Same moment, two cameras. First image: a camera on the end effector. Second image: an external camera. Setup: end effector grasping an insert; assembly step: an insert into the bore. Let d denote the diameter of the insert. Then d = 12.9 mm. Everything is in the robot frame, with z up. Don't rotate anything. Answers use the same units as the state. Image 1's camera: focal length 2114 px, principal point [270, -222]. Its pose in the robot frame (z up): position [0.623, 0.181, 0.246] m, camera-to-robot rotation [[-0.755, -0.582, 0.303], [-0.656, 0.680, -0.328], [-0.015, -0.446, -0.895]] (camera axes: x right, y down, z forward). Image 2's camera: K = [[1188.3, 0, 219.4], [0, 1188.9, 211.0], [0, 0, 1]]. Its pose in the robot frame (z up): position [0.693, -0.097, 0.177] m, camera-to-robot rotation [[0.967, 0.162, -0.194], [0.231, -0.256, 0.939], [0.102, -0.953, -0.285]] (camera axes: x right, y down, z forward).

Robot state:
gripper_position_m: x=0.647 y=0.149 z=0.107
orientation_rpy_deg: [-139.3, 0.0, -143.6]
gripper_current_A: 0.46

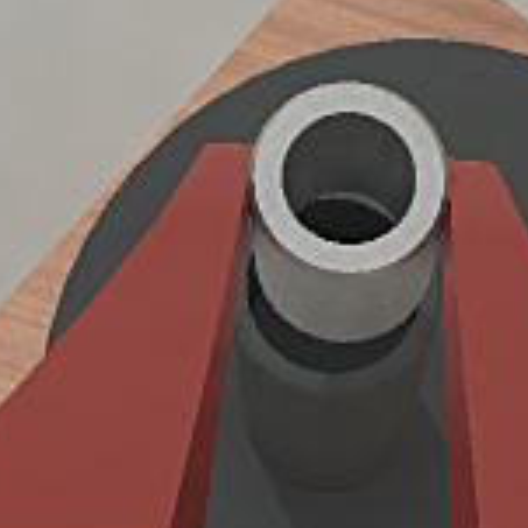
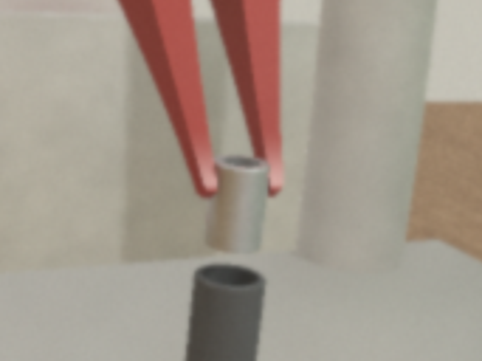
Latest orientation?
[-139.3, 0.0, -143.6]
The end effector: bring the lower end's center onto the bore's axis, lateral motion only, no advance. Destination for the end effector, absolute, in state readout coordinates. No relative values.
x=0.647 y=0.150 z=0.107
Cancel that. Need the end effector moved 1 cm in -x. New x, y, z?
x=0.637 y=0.149 z=0.107
